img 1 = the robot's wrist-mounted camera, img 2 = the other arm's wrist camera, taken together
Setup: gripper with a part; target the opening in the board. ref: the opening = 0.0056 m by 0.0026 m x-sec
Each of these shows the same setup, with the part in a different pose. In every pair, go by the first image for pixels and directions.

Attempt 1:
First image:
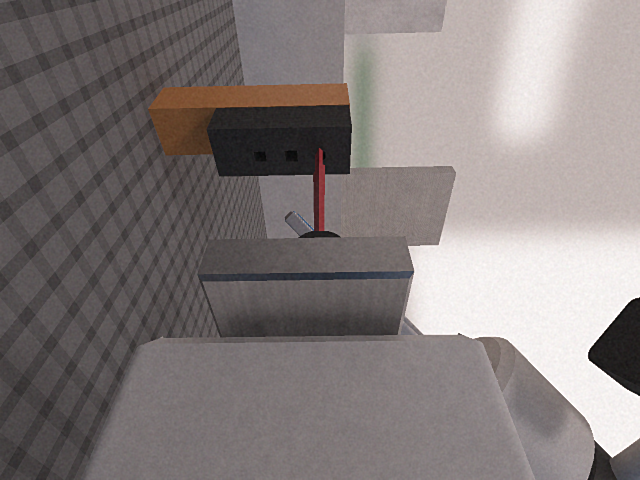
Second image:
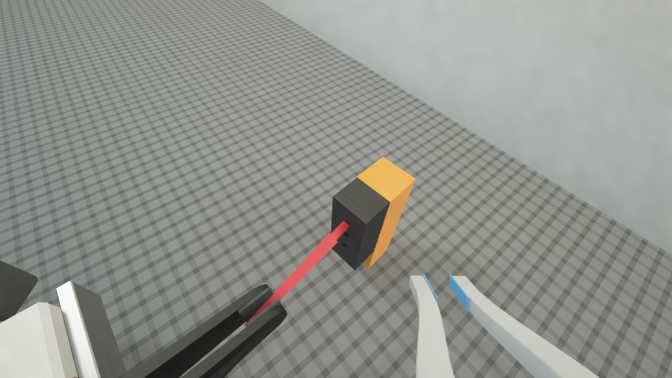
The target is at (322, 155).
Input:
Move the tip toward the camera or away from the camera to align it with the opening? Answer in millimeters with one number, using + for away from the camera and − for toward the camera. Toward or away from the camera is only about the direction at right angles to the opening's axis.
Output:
+1.8
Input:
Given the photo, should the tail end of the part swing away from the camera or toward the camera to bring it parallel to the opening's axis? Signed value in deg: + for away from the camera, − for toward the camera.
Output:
-5
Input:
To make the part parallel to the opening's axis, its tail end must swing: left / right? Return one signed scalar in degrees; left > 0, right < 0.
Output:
0
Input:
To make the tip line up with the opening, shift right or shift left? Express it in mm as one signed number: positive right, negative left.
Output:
+1.6
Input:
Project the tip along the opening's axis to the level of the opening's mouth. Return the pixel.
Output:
(319, 152)

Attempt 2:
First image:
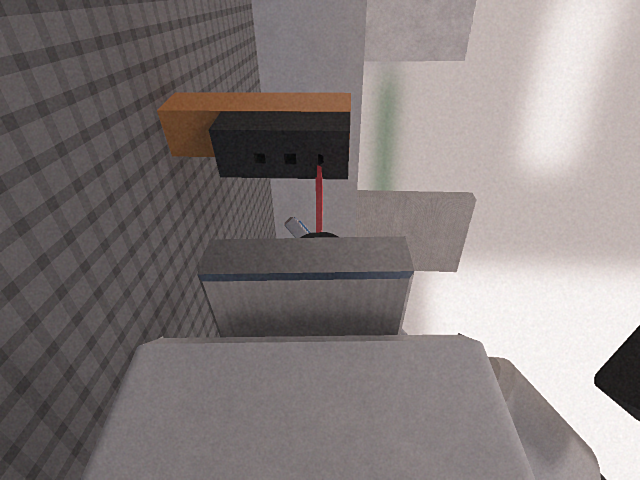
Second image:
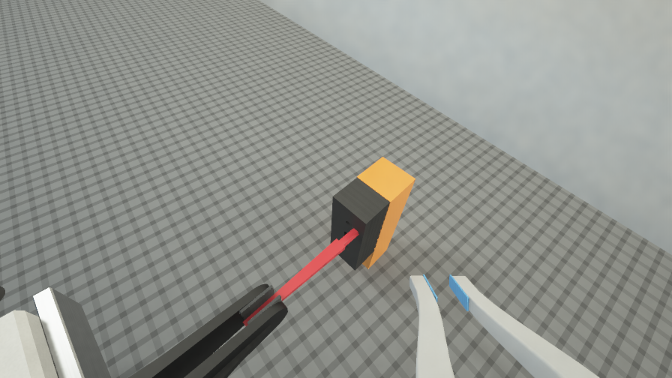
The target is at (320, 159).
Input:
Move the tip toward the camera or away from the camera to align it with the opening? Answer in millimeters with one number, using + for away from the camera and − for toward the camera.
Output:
-5.3
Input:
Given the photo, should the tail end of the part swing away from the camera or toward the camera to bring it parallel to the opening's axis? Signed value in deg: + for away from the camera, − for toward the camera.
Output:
+1
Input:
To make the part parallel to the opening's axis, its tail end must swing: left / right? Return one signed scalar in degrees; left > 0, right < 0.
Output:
+4
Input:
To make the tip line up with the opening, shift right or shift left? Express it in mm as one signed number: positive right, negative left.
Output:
0.0
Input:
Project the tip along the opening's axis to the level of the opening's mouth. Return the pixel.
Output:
(319, 169)

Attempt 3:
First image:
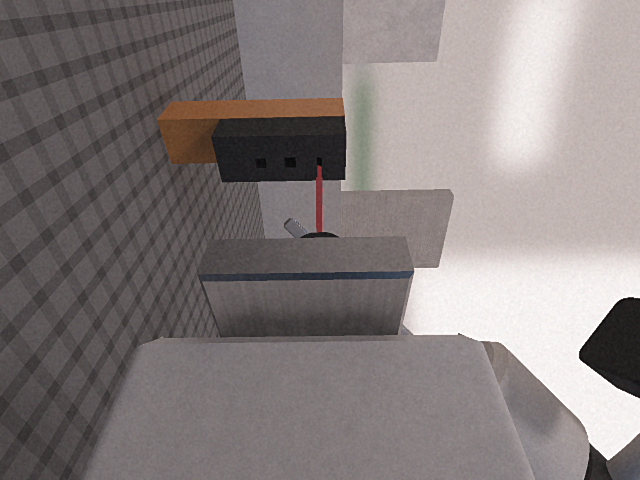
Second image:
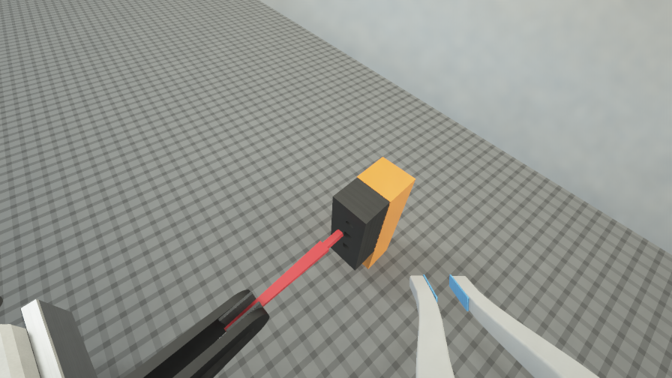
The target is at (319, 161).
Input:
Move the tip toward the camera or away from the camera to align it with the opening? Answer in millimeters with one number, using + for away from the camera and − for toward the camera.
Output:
0.0
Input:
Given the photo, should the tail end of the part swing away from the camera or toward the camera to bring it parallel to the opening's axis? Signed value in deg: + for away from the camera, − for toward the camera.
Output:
0
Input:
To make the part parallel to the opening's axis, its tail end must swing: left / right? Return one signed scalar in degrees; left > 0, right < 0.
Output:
0
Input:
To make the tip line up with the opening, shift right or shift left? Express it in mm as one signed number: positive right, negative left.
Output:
0.0
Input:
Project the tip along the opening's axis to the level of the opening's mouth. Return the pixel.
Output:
(319, 161)
